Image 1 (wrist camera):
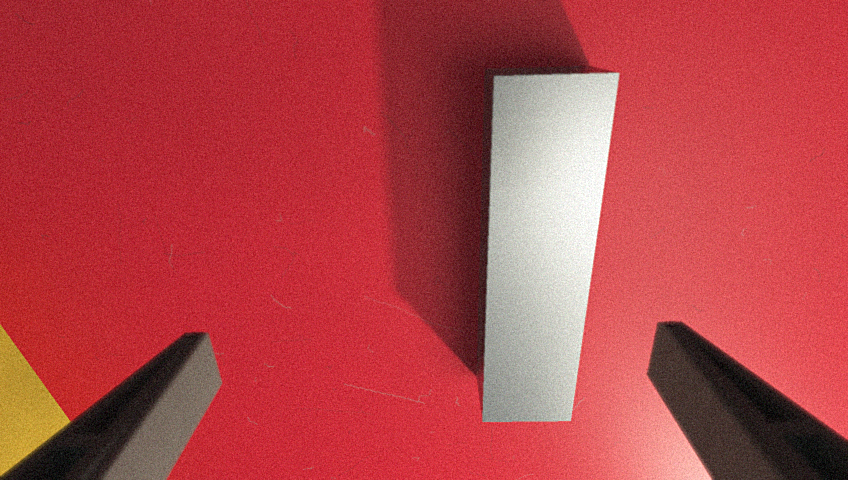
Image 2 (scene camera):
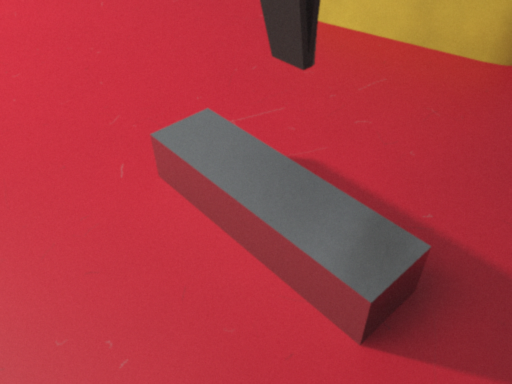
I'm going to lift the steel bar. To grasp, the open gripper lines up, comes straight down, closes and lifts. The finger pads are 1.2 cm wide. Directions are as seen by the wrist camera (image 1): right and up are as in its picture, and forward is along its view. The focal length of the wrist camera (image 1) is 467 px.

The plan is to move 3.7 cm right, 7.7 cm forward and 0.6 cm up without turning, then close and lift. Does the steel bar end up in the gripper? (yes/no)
yes
